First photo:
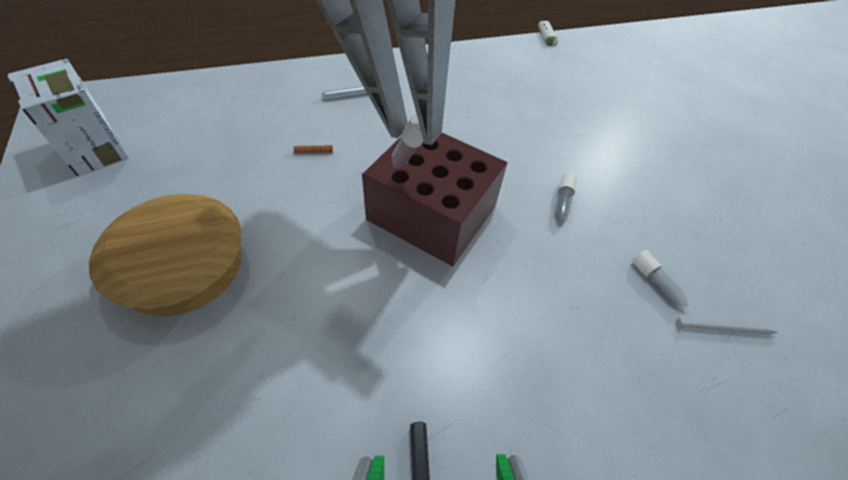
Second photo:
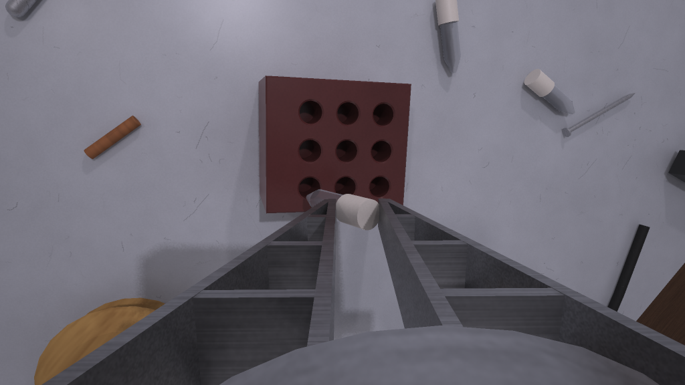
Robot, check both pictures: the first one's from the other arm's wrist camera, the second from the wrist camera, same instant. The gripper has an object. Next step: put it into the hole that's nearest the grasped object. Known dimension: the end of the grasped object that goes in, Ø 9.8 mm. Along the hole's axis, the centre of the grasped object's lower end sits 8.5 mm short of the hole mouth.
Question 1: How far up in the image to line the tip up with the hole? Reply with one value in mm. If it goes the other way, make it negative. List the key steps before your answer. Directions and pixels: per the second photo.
Tip at (308, 197), hole at (309, 188)
Gap along the axis ≈ 8.5 mm
Pushed straight in, it lands at (305, 193)
Its miss has a component of 4.6 px down in the image
Scale that way ≈ 2.06 px/mm
Offset = 4.6 / 2.06 = 2.2 mm
Final answer: 2.2
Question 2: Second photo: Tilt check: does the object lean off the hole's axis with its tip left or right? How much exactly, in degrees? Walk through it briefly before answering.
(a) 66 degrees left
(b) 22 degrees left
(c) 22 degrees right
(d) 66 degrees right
Tip at (308, 197)
30 mm back along its center line: (349, 209)
If it were straight, that would be at (323, 213)
The difference has a component of 27.8 px right
At about 2.49 px/mm, that's 27.8 / 2.49 = 11.2 mm
Its back end leans asin(11.2 / 30) = 22° that way, so its tip points left
Final answer: b
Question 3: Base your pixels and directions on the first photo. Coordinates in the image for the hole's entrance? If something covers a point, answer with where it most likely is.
(400, 176)
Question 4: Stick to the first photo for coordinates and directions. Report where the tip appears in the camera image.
(394, 166)
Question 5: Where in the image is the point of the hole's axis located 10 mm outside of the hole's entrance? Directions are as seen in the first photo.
(400, 164)
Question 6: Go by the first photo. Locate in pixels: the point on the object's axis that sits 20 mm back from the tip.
(406, 147)
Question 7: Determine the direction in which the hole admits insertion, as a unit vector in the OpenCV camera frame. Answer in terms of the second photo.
[-0.27, -0.20, 0.94]
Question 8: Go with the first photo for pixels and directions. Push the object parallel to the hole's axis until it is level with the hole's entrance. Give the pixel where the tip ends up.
(395, 176)
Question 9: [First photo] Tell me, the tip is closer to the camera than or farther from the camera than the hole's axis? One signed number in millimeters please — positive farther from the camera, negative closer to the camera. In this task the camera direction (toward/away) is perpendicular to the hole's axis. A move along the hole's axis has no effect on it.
-0.6
